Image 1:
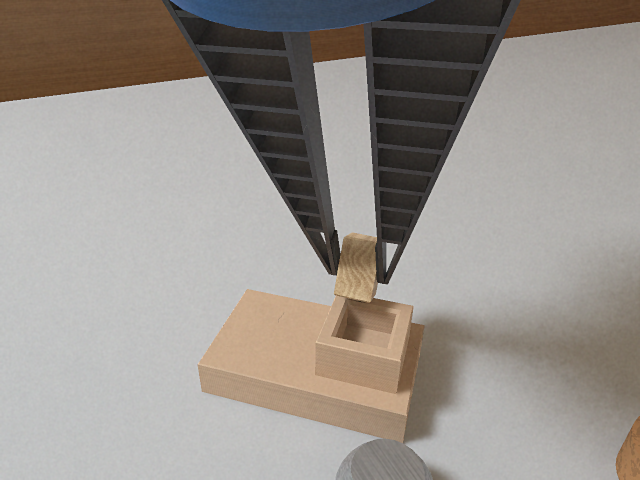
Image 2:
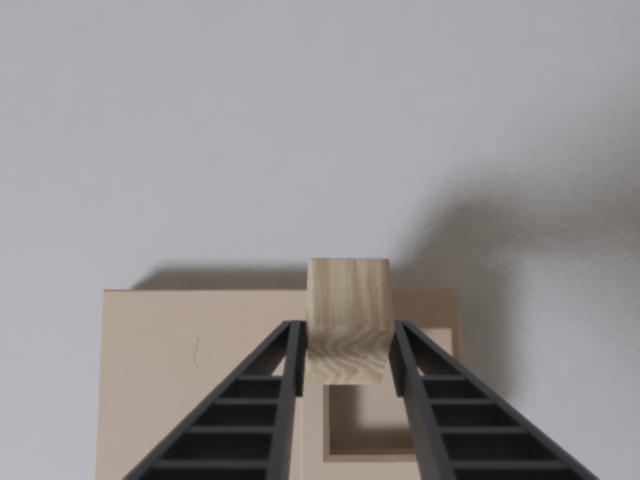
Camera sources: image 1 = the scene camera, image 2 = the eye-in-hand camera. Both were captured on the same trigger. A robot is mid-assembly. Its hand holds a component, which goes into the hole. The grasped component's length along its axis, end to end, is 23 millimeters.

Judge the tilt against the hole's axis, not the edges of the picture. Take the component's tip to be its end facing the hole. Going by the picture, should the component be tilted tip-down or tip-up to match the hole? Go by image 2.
tip-up

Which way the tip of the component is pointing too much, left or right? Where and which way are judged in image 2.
It points too much to the left.

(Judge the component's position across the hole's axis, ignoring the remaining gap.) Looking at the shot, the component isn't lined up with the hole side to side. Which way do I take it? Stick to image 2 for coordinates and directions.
Right

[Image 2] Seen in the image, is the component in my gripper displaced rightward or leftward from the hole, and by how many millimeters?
Leftward, 7.2 mm

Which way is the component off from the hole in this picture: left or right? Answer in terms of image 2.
left

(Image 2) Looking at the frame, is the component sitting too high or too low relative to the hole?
Too high

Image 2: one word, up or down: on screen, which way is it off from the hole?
up
